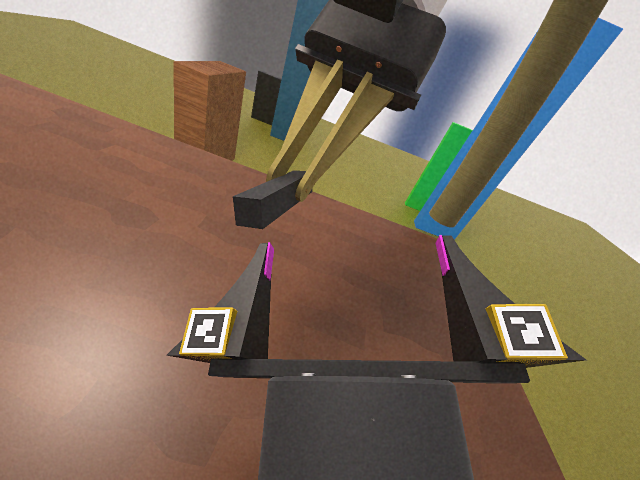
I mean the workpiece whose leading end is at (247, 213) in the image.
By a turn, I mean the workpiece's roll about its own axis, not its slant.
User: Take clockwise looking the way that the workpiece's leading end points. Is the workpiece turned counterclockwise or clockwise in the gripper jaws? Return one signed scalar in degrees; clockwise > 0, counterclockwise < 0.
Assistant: 19.8
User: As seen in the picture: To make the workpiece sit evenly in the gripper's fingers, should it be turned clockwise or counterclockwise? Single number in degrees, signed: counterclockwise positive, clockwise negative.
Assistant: -19.8
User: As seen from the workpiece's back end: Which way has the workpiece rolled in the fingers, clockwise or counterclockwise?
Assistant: clockwise
